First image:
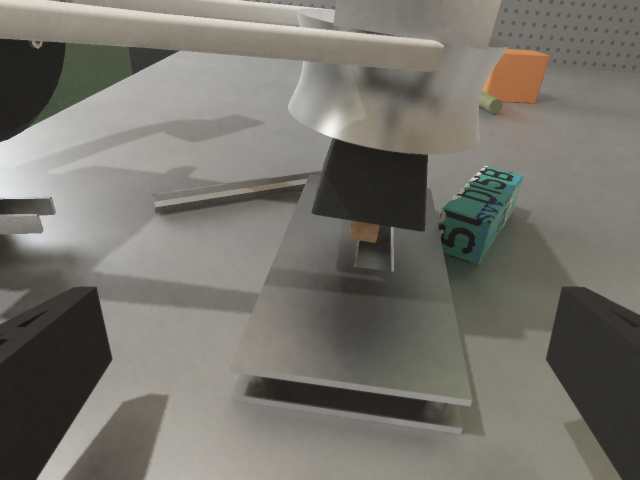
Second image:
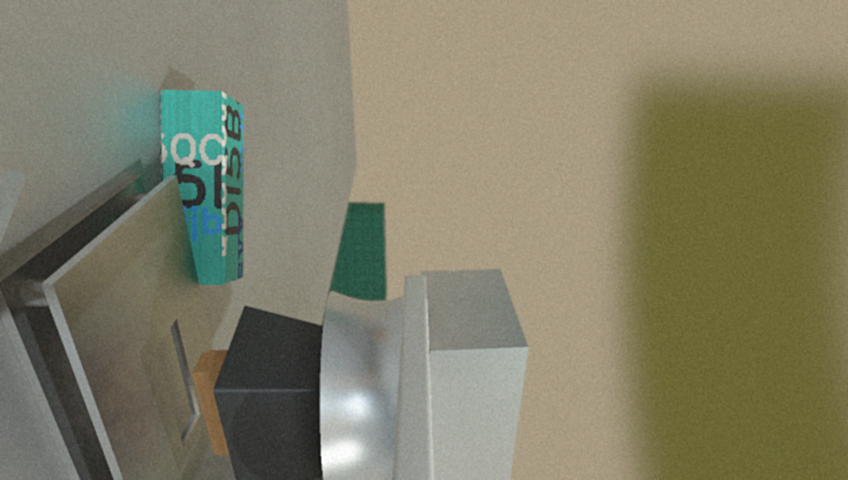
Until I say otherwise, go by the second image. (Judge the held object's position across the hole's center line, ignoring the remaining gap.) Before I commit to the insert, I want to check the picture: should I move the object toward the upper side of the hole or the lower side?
Move it toward the upper side in the picture.

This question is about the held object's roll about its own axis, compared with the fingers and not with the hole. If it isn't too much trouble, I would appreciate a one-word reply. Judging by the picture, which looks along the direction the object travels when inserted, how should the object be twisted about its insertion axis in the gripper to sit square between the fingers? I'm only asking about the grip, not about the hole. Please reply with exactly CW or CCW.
CW

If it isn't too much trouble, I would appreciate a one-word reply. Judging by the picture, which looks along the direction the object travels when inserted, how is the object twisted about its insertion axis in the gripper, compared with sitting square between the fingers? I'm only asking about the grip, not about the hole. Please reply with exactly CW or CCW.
CCW

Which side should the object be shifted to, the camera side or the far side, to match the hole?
The far side, 2.1 mm.

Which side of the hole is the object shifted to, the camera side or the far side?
The camera side, 2.1 mm.

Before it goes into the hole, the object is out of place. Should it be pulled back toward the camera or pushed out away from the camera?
Pushed out

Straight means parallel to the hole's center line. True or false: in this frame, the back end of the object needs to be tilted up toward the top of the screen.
False

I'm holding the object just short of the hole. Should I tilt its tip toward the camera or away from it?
Away from the camera.

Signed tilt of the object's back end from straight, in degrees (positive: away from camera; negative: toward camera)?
+2°

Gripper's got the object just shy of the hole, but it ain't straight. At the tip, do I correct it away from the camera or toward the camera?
Away

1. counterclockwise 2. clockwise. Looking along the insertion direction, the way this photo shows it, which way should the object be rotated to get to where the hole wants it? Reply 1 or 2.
2
